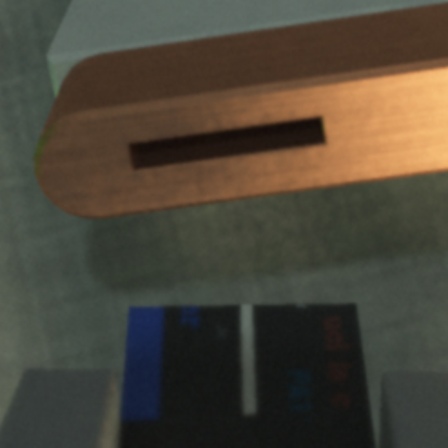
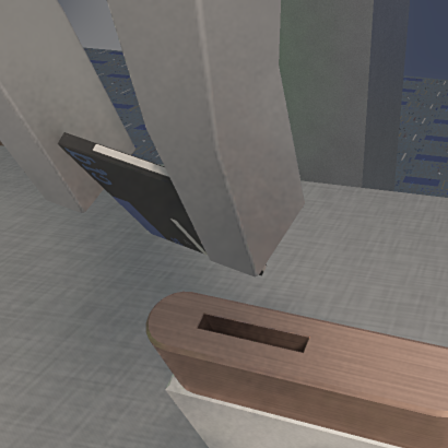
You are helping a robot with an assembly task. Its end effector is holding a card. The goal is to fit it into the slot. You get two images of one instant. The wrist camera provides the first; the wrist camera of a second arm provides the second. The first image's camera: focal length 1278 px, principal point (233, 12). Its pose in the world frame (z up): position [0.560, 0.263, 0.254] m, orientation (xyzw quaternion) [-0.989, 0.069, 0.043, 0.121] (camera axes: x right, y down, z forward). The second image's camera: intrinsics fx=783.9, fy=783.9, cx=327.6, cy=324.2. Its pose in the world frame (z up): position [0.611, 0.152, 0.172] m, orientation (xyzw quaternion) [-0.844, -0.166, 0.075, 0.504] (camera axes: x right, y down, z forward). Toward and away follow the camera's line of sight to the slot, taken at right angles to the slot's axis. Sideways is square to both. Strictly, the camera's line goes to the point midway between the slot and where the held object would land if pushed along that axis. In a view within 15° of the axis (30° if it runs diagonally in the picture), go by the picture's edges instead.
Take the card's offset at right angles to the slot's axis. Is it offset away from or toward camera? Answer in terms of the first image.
Away

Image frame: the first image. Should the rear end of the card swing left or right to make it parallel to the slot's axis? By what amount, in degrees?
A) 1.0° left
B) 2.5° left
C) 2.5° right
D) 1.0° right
B

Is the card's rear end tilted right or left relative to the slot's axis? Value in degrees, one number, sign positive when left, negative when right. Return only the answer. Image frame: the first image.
-2.5

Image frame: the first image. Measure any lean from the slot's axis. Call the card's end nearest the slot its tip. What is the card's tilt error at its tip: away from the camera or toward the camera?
The tip is off by 12.8° toward the camera.

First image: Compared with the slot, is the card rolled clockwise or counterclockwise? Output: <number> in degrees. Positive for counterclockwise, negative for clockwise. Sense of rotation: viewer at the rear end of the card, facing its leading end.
-9.0

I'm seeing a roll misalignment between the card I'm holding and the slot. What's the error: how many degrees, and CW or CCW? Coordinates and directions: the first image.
9.0° CW

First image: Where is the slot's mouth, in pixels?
(226, 144)

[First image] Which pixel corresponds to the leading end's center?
(242, 310)

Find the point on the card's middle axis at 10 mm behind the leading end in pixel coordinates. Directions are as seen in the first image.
(244, 382)

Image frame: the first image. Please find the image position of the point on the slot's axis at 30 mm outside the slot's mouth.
(219, 256)

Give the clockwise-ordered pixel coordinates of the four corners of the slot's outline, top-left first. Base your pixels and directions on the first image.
(128, 144), (321, 117), (325, 144), (133, 171)

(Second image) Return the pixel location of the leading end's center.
(207, 249)

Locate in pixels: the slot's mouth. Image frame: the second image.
(252, 332)

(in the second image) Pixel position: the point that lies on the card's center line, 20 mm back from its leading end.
(160, 198)

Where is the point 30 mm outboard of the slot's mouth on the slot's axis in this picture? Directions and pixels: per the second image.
(214, 252)

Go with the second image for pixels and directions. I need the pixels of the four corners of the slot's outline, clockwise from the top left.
(203, 313), (309, 336), (303, 352), (196, 327)

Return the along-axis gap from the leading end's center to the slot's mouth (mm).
36.1

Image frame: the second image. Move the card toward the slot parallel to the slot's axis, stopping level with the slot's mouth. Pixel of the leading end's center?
(254, 347)

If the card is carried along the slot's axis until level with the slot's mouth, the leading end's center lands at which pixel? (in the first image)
(246, 165)
